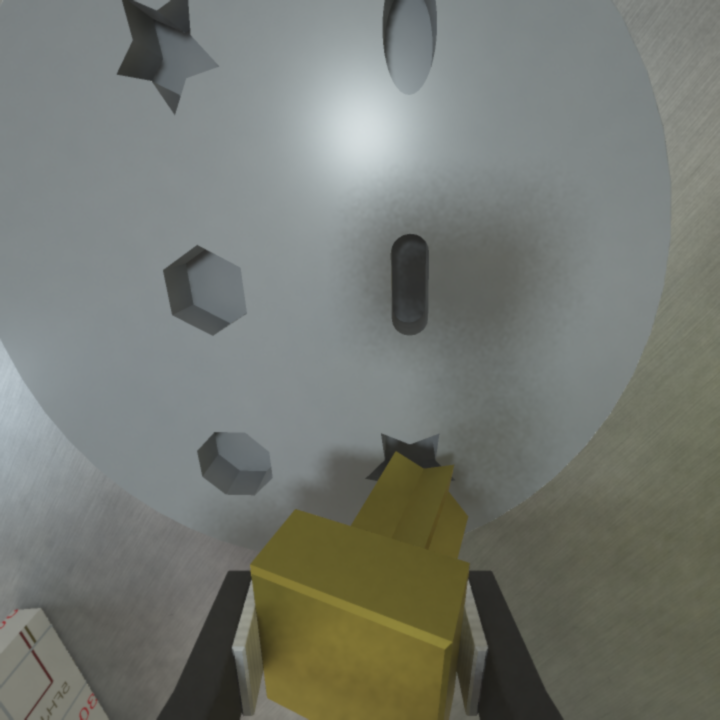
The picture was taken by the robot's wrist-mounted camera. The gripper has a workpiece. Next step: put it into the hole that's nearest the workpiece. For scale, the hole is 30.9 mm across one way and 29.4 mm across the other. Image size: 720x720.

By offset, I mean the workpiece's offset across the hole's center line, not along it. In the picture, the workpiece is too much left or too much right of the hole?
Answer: Too much right
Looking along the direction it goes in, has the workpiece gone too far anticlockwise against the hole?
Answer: No
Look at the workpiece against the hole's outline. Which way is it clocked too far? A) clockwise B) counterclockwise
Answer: A
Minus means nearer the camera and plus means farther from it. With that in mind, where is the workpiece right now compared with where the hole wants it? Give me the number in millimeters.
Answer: +3.3 mm
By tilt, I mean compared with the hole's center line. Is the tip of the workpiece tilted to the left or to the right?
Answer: The tip is tilted to the right.
